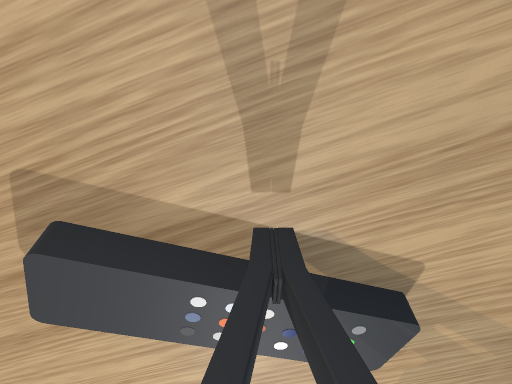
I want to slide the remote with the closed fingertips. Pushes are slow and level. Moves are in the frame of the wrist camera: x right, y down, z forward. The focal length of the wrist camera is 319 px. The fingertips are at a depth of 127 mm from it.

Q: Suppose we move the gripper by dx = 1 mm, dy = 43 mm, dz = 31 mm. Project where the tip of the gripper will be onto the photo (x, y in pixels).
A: (272, 317)

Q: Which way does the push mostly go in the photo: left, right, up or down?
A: down

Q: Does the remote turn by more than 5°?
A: Yes.

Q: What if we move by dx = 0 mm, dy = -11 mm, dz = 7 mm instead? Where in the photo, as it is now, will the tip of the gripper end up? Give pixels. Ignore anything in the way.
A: (271, 210)

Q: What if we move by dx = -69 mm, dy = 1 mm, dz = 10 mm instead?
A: (109, 238)
